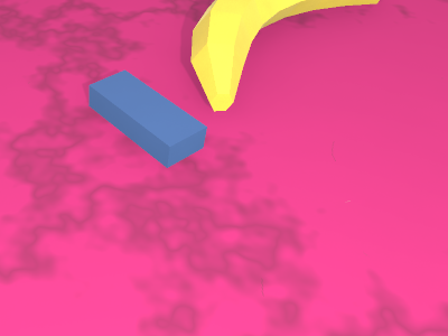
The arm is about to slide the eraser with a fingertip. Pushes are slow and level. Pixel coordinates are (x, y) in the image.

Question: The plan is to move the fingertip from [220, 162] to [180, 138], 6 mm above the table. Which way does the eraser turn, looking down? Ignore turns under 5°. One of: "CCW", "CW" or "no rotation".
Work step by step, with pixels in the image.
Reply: In the image, it goes mostly left.
The center of mass is at [144, 115].
The push's line passes through the center of mass.
Pushing left, through the center of mass, slides it with almost no turn.
Answer: no rotation
